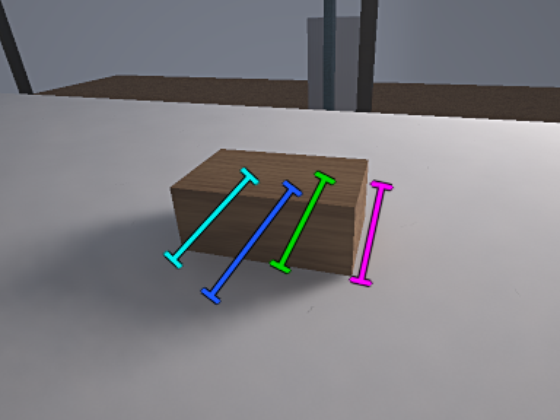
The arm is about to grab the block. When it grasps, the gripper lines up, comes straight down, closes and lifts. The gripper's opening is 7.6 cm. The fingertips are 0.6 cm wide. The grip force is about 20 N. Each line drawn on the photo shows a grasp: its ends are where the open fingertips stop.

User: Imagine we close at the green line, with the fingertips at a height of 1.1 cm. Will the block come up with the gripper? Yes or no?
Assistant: Yes
